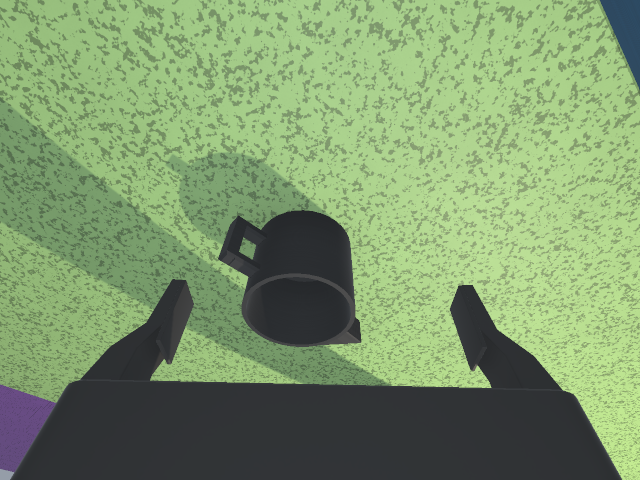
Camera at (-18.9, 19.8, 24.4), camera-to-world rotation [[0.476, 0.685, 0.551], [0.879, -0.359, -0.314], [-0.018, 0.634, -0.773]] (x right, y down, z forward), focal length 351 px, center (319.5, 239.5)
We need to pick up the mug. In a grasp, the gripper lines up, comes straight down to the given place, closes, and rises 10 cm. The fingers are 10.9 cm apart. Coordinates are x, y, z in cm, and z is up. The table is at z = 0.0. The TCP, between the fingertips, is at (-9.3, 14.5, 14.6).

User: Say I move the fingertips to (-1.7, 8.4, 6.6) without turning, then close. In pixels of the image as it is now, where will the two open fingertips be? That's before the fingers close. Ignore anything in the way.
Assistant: (228, 298) and (371, 301)

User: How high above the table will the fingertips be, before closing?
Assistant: 6.6 cm

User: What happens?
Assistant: It's held firmly, and lifts cleanly.

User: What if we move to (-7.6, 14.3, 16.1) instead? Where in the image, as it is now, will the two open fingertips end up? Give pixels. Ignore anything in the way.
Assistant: (204, 346) and (470, 352)

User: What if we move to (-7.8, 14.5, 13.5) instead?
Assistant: (219, 293) and (455, 298)

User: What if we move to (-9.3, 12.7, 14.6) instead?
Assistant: (158, 305) and (411, 310)

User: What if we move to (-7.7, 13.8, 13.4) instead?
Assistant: (211, 298) and (441, 303)
